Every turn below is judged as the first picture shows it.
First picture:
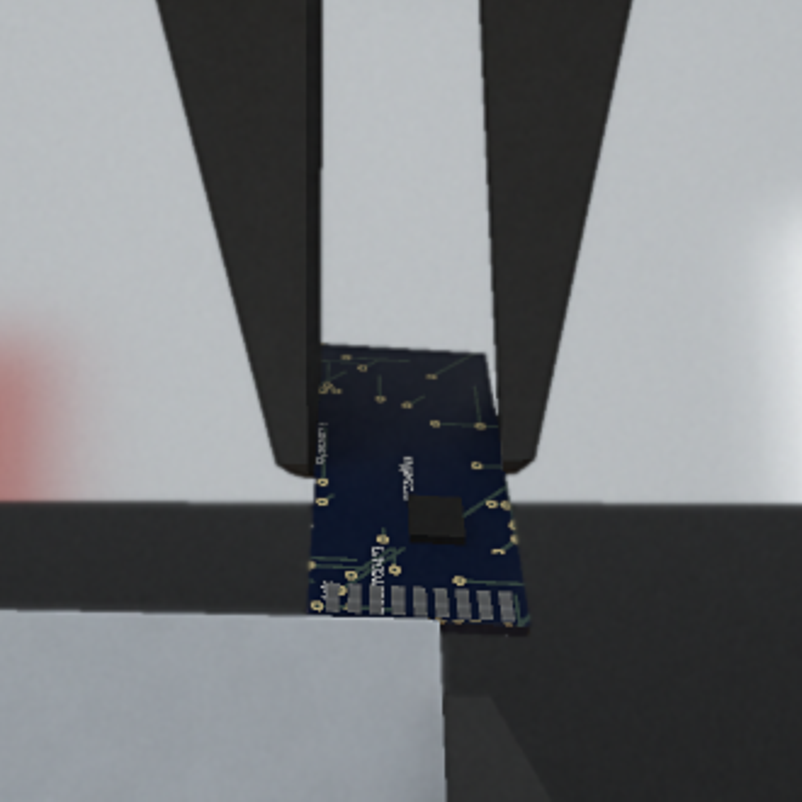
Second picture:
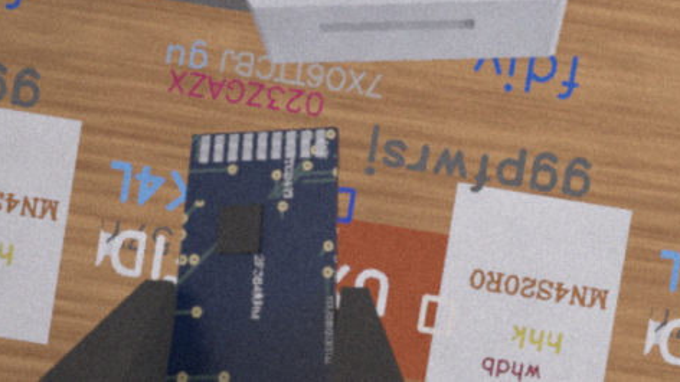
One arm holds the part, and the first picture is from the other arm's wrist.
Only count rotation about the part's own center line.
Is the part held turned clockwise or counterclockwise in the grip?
Clockwise
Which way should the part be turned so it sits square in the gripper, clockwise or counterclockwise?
Counterclockwise
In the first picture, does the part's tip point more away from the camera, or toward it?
Toward
